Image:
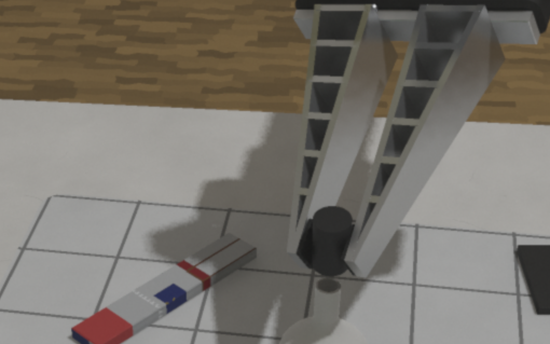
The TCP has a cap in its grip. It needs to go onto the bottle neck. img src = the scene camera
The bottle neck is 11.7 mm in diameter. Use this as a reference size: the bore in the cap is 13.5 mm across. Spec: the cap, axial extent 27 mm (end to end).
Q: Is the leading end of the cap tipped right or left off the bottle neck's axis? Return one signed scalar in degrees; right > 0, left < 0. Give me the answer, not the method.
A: 1
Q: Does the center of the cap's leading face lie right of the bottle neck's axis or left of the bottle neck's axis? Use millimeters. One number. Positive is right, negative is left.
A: 0.4
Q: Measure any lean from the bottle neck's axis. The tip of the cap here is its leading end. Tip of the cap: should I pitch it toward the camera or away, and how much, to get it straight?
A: Toward, 7°
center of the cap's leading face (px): (330, 263)
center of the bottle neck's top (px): (328, 285)
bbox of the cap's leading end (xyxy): [311, 250, 349, 276]
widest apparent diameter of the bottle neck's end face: 26 px
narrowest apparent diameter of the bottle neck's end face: 16 px
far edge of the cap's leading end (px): (331, 250)
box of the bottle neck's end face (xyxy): [315, 277, 341, 293]
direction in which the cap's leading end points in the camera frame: [0.05, 0.68, 0.73]
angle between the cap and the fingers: 66°
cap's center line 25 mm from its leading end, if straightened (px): (333, 217)
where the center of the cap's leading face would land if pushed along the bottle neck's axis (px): (329, 284)
